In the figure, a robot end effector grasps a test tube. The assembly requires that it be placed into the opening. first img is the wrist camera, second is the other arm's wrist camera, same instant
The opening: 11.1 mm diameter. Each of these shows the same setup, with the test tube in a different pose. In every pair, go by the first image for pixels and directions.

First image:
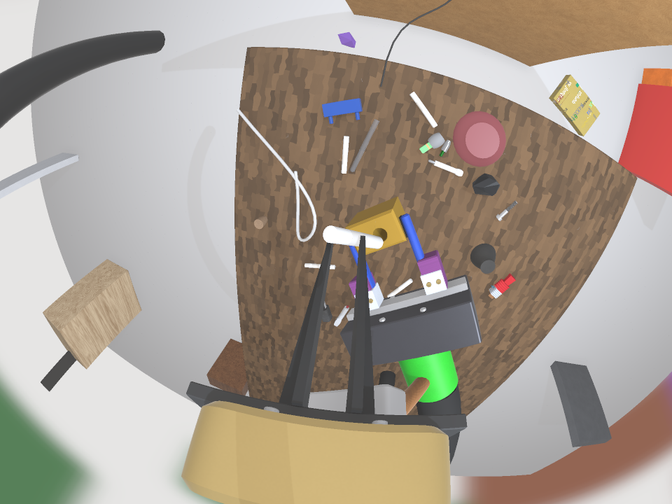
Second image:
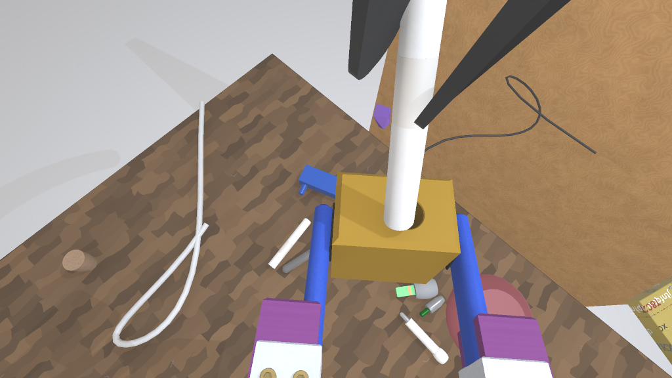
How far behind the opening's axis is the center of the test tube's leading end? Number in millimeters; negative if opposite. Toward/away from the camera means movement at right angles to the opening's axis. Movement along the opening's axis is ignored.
+5.3

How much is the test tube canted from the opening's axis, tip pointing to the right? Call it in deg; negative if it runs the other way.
+22

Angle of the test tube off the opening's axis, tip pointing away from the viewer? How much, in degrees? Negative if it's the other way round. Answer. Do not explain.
+18
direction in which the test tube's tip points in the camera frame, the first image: [0.52, 0.04, 0.85]

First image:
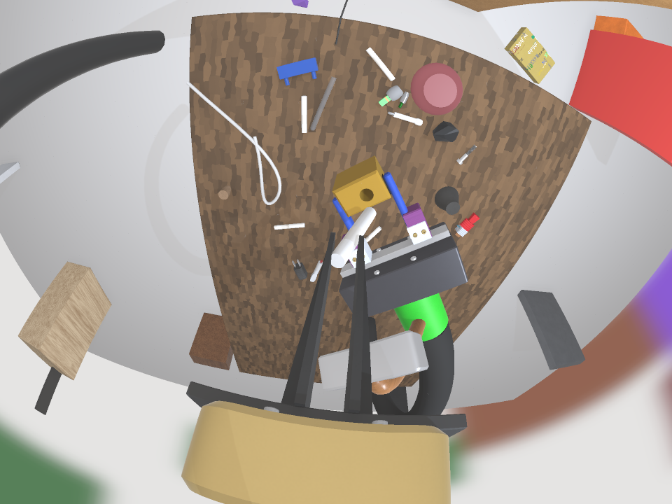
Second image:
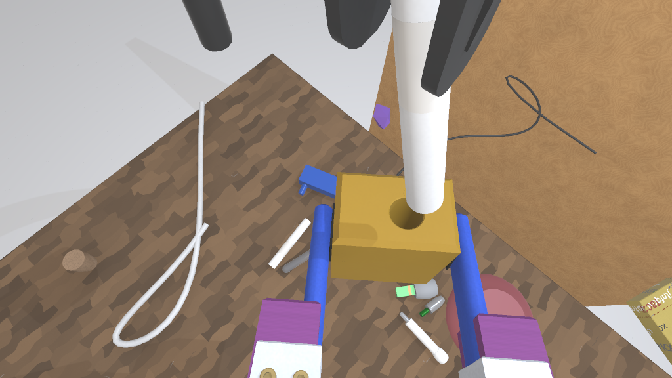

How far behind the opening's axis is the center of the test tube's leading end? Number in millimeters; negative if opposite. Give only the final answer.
+5.0

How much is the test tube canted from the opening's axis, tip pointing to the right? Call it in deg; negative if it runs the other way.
+17

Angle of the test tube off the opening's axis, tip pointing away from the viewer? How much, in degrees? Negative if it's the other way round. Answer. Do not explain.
+3
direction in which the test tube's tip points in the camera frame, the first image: [0.38, -0.51, 0.77]

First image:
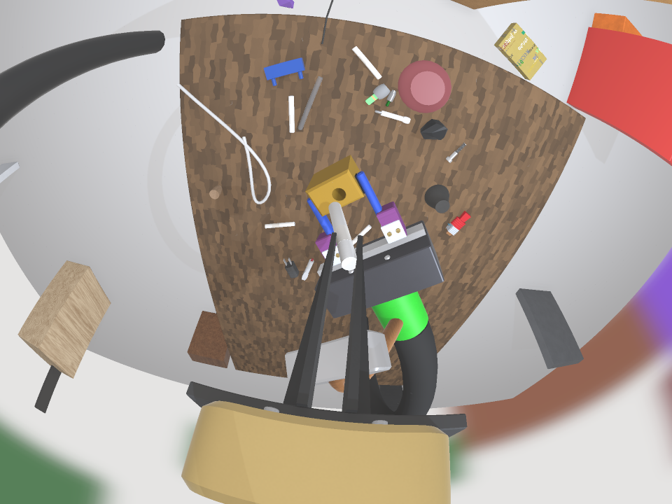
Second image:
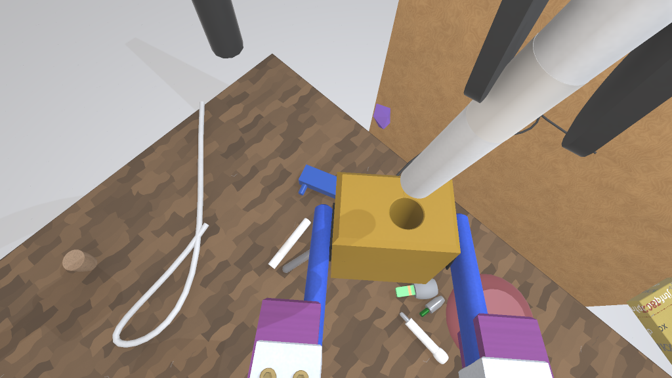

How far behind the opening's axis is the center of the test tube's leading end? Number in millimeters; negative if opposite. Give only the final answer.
+1.4

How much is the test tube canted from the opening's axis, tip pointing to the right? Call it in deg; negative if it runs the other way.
-13
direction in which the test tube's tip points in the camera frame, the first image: [-0.13, -0.60, 0.79]

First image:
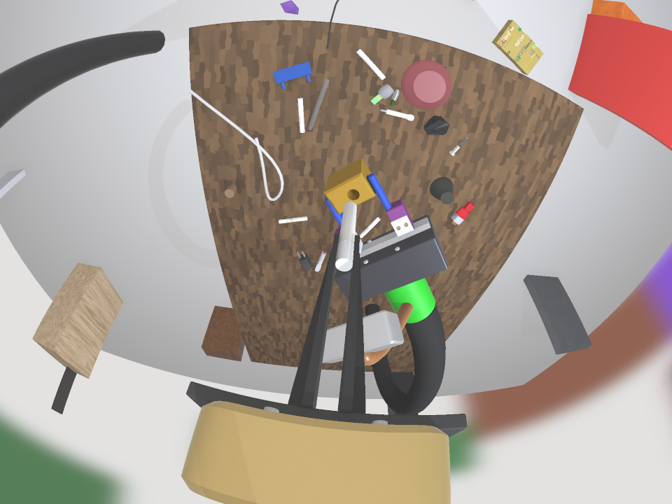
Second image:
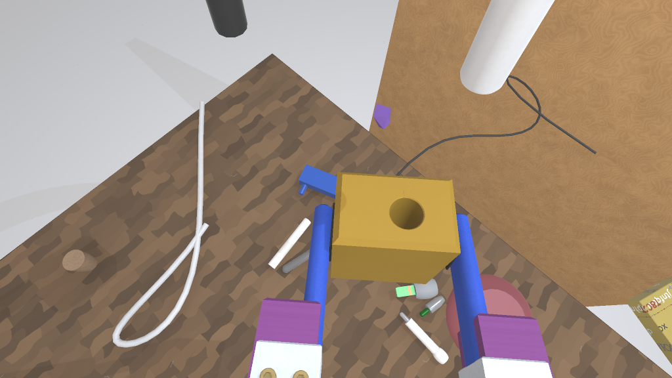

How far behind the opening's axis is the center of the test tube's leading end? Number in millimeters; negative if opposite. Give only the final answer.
-13.0

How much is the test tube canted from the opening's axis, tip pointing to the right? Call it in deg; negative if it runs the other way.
0

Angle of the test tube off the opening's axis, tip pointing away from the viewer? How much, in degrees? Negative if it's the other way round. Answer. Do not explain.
0
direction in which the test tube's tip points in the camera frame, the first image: [0.10, -0.61, 0.79]

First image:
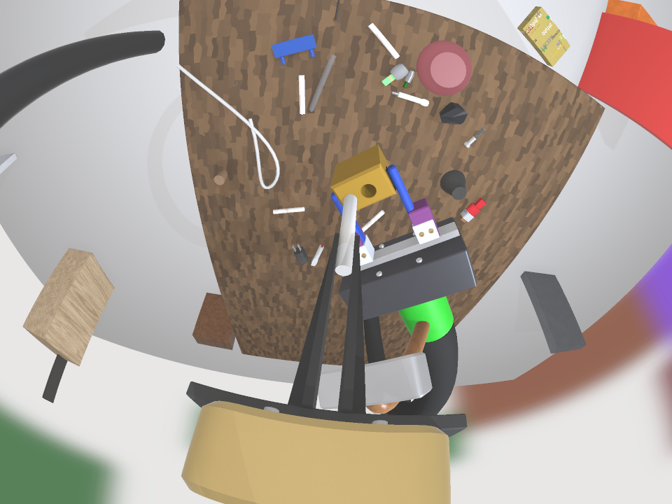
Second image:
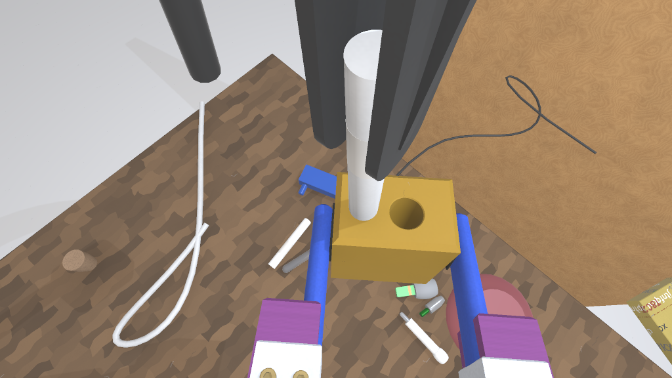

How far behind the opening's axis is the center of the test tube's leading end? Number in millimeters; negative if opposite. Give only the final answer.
+6.8

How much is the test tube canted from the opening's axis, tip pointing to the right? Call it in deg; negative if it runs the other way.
0

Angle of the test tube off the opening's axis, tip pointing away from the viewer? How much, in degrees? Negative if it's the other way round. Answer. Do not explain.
-7
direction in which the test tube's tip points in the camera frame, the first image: [0.10, -0.73, 0.67]

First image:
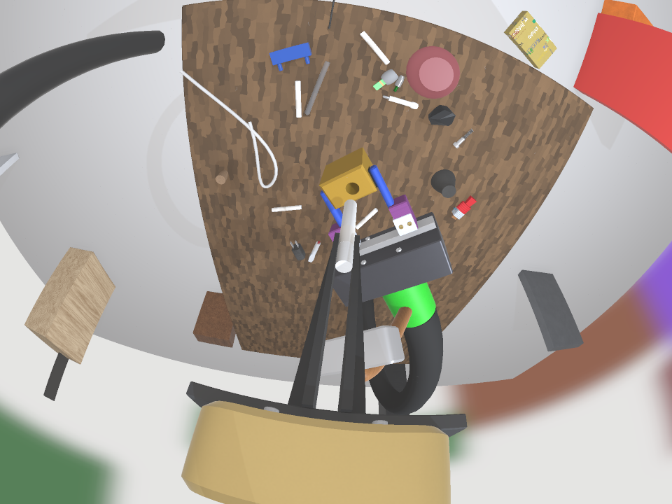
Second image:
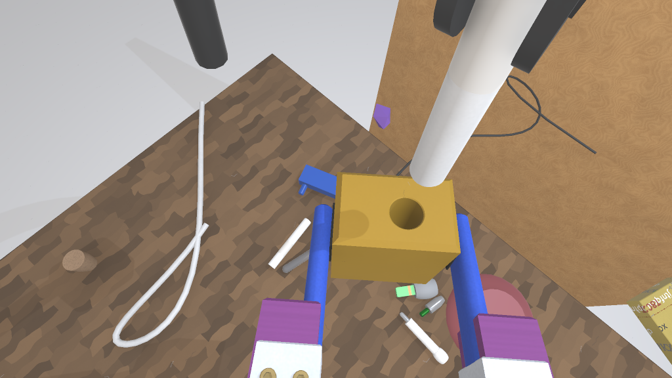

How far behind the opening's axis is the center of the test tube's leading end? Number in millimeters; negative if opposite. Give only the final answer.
0.0

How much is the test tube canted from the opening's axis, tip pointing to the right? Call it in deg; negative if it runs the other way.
0

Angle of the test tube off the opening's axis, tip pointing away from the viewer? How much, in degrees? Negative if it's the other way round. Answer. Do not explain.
0
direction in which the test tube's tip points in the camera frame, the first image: [0.10, -0.65, 0.76]
